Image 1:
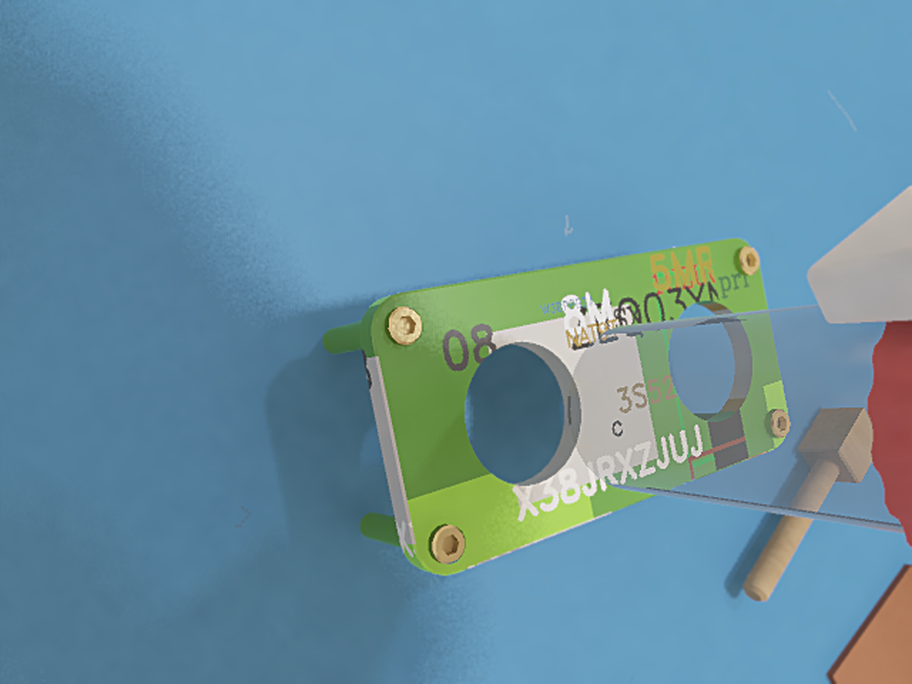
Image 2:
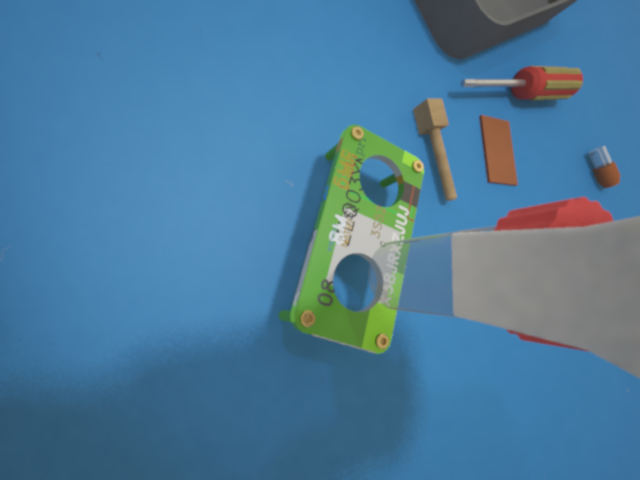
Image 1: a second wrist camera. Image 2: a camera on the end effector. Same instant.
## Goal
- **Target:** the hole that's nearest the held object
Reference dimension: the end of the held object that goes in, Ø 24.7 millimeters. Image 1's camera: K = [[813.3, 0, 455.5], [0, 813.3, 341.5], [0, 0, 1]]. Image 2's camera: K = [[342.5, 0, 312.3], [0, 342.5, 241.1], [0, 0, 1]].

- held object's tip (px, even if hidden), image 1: [629, 406]
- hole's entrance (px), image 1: [525, 413]
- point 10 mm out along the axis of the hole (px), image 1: [561, 412]
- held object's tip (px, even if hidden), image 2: [395, 275]
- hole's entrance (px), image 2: [359, 282]
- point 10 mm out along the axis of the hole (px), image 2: [372, 281]
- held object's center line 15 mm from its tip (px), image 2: [424, 274]
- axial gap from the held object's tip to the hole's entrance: 24.8 mm
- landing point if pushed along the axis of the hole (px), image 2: [358, 278]
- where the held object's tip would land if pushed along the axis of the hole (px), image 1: [531, 409]
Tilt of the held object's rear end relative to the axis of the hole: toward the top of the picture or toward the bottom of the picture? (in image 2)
down
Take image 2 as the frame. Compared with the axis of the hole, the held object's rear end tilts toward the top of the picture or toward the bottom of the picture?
down
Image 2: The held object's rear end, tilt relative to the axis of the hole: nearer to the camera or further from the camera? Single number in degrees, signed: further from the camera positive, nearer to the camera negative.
0
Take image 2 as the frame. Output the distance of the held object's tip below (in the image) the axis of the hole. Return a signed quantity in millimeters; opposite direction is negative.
-1.4
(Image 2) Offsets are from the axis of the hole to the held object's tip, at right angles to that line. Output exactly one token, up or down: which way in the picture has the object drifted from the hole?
up
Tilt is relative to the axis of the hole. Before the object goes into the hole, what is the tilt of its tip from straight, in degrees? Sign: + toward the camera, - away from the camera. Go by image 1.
-2°
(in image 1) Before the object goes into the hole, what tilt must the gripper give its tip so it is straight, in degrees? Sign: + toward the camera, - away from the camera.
+2°
